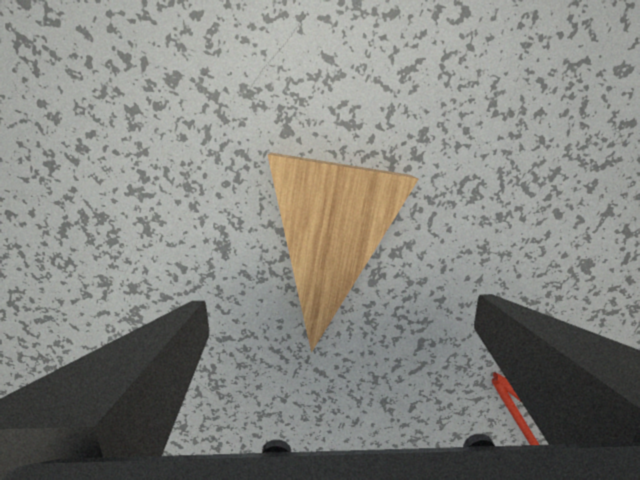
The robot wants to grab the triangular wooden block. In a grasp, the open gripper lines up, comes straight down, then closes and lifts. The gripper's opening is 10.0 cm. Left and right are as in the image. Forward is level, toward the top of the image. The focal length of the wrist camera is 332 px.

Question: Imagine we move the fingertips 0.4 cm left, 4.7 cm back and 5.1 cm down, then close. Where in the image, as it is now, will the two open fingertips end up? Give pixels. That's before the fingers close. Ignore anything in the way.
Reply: (236, 341) and (414, 337)

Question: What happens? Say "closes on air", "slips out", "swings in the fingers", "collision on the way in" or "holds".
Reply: holds
